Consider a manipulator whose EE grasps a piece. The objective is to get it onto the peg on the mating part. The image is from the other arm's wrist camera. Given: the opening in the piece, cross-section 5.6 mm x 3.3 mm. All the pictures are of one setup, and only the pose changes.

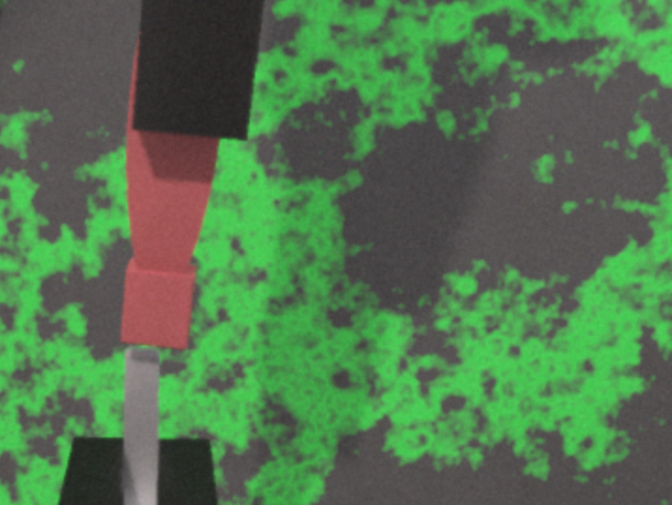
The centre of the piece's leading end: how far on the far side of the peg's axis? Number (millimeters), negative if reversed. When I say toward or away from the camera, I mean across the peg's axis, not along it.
-3.2
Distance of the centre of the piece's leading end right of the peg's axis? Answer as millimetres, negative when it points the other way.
1.9
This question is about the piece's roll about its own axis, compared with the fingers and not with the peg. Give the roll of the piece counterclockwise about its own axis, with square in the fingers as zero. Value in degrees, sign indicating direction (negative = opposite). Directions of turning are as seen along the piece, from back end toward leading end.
-4
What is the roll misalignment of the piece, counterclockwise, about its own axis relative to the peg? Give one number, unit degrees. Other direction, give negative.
-4
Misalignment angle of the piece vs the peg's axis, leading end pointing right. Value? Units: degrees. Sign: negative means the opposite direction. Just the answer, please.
-5
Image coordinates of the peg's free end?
[142, 348]
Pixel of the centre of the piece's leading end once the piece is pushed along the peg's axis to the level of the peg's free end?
[155, 355]

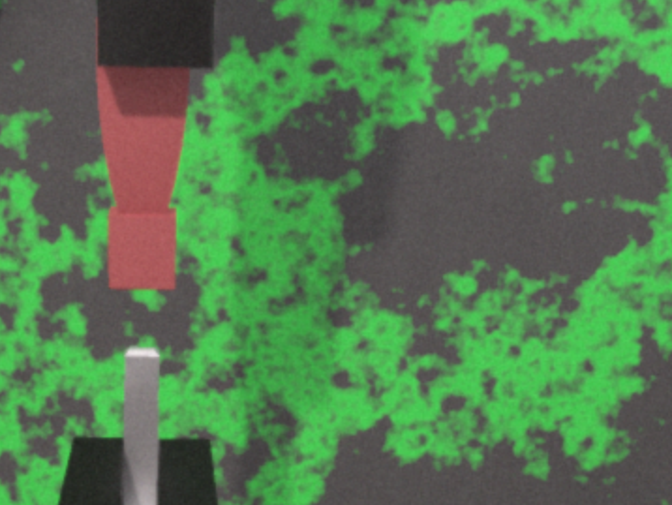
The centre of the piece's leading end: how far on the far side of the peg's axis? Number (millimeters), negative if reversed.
0.0
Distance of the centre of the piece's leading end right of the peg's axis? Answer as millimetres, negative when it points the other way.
0.0
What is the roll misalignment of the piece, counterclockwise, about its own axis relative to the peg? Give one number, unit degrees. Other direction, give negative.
0
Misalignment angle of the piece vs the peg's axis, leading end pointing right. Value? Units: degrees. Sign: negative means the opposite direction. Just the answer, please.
0
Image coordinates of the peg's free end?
[142, 348]
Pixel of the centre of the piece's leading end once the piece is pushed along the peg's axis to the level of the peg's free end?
[142, 348]

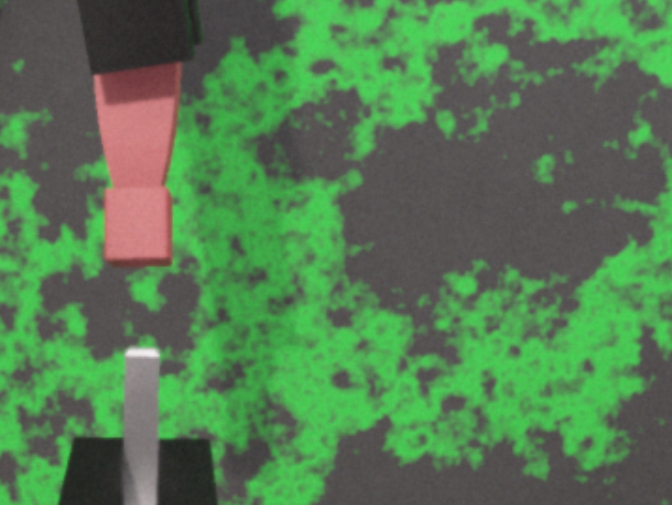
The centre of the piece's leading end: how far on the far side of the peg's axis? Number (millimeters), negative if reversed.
5.2
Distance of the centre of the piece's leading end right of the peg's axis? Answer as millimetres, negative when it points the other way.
-0.5
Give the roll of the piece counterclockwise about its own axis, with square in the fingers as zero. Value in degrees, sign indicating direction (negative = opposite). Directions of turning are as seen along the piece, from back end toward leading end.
-1
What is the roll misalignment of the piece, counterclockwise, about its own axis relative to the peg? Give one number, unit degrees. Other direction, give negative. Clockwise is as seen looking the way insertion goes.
-6
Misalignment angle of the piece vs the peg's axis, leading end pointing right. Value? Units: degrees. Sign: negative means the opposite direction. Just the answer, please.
1
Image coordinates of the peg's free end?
[142, 348]
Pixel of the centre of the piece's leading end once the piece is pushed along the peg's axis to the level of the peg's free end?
[138, 337]
